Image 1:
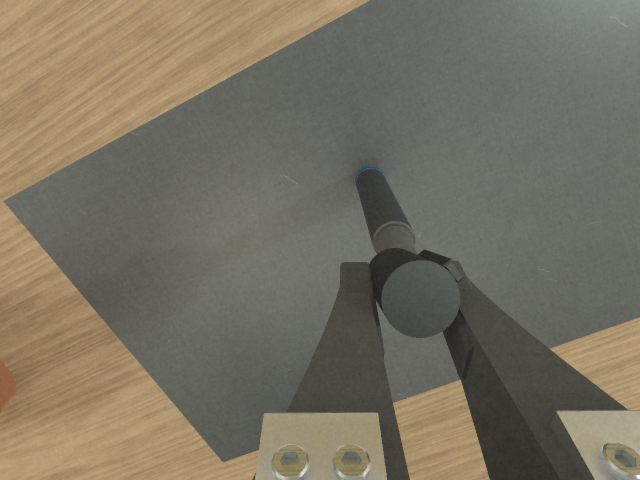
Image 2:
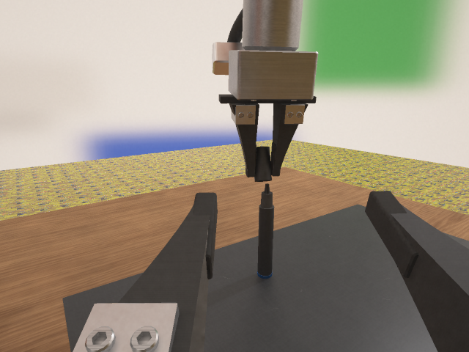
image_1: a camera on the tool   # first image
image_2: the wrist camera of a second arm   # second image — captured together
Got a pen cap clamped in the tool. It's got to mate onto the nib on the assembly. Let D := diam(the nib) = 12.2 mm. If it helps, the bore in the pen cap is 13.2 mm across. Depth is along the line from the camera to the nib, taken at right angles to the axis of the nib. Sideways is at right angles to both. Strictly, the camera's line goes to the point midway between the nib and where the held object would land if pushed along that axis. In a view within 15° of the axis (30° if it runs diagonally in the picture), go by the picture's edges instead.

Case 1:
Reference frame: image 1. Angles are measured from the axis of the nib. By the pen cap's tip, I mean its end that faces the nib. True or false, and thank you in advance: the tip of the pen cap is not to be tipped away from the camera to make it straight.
True
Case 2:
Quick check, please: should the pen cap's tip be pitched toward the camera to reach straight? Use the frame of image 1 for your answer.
Yes
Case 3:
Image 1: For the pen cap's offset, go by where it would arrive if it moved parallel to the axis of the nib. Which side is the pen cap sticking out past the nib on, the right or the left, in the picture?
left
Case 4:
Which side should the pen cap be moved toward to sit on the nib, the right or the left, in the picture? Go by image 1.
right
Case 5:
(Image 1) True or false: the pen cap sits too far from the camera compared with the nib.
False
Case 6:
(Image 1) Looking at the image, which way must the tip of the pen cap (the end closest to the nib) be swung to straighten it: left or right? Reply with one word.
right
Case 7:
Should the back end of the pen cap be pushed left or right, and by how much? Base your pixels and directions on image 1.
Left, 7°
